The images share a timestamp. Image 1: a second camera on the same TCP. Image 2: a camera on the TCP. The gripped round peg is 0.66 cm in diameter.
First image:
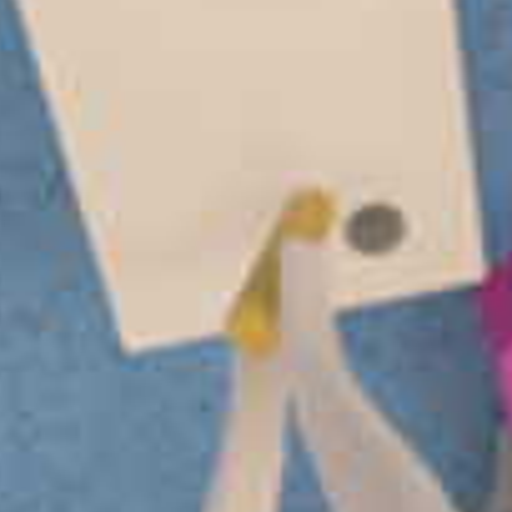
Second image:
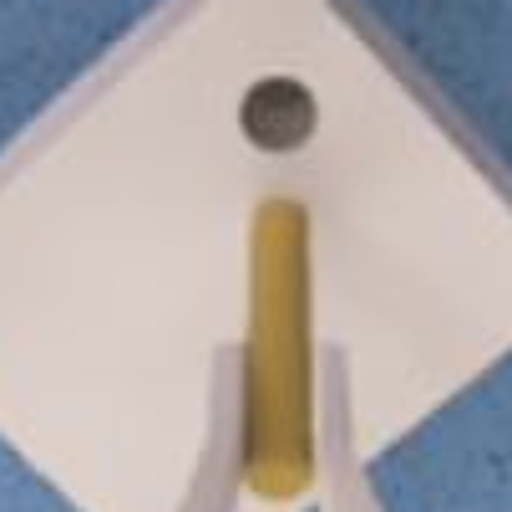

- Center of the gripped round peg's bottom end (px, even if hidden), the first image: (312, 208)
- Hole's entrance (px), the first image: (375, 230)
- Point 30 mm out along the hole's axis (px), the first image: (413, 360)
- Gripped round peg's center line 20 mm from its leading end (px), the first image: (284, 264)
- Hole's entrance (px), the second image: (278, 114)
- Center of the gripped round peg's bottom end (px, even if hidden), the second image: (279, 214)
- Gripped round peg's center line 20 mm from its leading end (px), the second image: (279, 338)
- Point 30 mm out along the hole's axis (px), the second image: (278, 203)
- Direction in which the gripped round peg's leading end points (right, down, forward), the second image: [0.00, -0.67, 0.75]
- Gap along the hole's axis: 0.0023 m
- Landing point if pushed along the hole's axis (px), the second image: (279, 208)
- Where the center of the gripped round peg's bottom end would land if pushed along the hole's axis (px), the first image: (310, 199)
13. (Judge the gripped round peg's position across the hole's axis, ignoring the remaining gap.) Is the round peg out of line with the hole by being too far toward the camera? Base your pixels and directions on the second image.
No
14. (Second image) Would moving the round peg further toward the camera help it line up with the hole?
Yes
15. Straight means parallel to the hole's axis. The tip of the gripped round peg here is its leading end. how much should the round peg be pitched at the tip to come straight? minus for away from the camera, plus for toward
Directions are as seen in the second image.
-19°
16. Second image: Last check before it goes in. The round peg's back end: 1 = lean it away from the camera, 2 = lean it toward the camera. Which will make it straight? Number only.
2
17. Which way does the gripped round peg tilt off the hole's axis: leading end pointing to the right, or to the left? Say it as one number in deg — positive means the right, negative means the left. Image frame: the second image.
0
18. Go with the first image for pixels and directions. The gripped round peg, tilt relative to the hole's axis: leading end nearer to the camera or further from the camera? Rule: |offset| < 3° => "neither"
Further
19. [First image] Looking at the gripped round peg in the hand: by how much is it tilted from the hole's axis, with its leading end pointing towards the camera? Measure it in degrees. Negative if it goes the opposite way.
-14
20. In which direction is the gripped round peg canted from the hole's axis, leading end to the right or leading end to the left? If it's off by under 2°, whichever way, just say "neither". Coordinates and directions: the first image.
Right
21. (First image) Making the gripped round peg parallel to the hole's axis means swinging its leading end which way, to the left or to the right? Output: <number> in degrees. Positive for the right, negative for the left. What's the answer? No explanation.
-13
